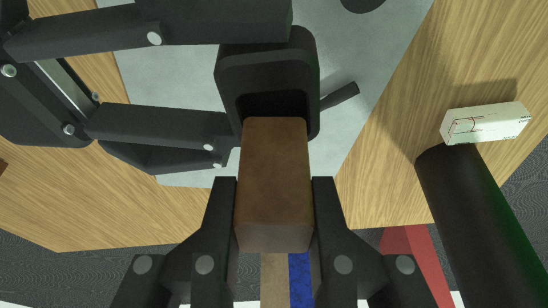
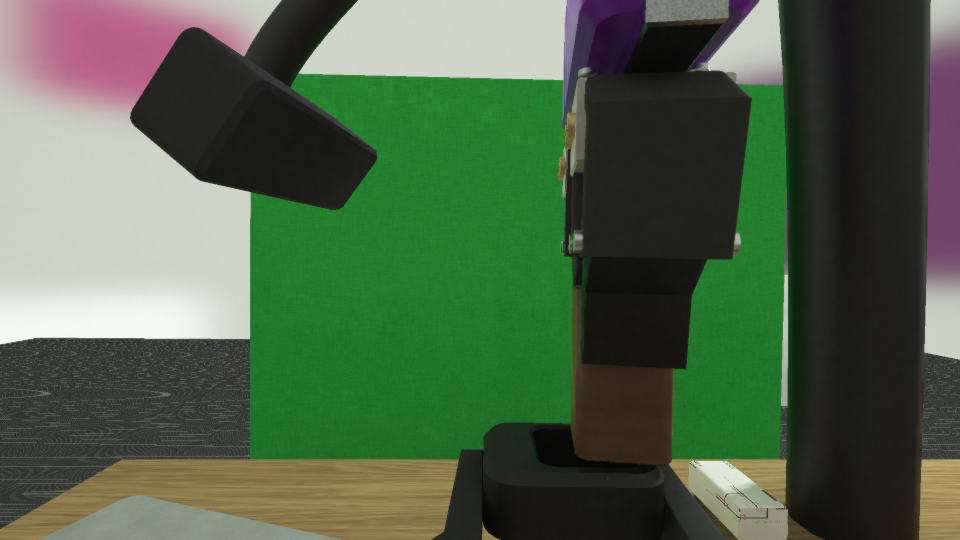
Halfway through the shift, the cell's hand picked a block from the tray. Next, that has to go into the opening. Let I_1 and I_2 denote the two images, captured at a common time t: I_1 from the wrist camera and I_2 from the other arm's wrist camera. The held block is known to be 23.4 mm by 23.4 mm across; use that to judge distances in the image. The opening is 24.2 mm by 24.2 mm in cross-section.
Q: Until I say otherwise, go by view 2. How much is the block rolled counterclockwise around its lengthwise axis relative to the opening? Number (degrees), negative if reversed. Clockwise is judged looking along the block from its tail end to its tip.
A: -7

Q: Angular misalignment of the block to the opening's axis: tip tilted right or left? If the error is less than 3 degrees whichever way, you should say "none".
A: none
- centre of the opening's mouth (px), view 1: [274, 118]
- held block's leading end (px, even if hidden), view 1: [274, 137]
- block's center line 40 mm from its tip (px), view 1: [273, 233]
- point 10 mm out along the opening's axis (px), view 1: [274, 138]
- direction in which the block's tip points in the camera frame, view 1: [0.01, -0.79, 0.62]
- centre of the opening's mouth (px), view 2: [580, 444]
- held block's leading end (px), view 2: [616, 443]
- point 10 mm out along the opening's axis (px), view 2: [581, 408]
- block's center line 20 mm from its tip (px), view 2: [617, 370]
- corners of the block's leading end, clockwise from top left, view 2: [571, 424], [649, 429], [672, 466], [577, 460]
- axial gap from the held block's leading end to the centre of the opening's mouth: 0.9 mm
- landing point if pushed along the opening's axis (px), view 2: [616, 446]
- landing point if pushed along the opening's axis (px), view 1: [274, 135]
